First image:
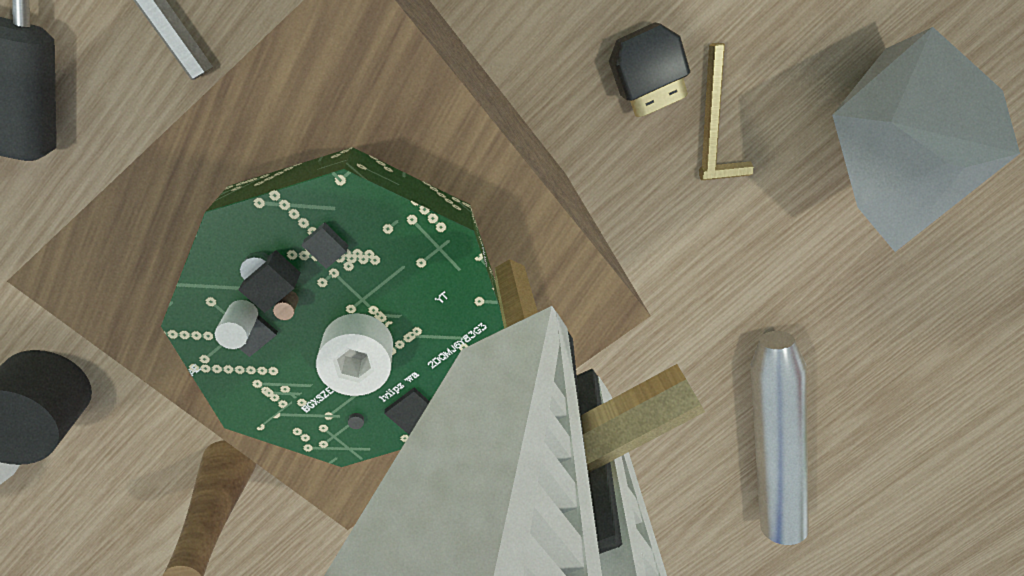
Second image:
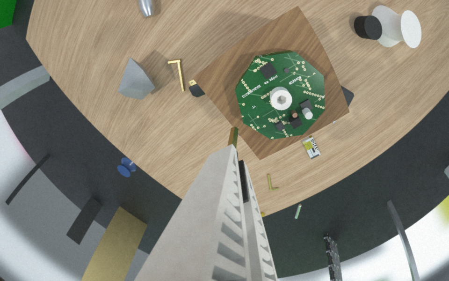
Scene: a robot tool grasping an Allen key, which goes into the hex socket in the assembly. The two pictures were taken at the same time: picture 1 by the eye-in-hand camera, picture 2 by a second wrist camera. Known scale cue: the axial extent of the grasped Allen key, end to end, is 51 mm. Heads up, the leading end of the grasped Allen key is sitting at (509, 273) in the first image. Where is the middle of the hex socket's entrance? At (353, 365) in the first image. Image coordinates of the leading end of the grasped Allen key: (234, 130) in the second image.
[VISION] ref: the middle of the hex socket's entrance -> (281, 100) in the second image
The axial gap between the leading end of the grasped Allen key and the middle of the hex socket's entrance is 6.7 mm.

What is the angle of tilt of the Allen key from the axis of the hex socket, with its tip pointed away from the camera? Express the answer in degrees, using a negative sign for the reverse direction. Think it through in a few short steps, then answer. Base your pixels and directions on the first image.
If it were straight, the Allen key would be seen about 26° from end-on
It's seen about 26° from end-on
Its rear end leans 26 - 26 = 0°
Answer: 0
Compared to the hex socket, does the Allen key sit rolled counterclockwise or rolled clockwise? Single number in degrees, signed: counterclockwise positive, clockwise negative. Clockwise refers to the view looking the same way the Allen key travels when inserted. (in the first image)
-7
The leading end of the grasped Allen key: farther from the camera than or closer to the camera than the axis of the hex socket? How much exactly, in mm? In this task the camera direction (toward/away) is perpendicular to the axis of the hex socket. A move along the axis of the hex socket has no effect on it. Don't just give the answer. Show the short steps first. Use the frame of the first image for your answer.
The first image: tip at (509, 273), hex socket at (353, 365)
The second image: tip at (234, 130), hex socket at (281, 100)
Let g be the gap along the axis, d the offset away from the first image's camera, and s the offset to the right in the first image
s ≈ 28.3 mm
In the first image it looks -20.0 mm out along the axis: 0.55 g + 0.82 d - 0.16 s = -20.0
In the second image it looks 4.6 mm out along the axis: 0.39 g - 0.74 d - 0.54 s = 4.6
Solving: g = 6.7 mm, d = -23.3 mm
Answer: closer, 23.3 mm
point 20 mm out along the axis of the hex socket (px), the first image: (341, 430)
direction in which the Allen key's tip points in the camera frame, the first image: [-0.11, -0.45, 0.89]
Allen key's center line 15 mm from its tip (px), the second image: (232, 142)
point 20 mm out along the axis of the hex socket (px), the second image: (287, 113)
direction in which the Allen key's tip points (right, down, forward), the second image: [0.14, -0.55, 0.82]
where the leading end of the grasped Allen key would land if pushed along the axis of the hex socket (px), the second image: (235, 125)
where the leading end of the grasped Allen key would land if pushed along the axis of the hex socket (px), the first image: (505, 258)
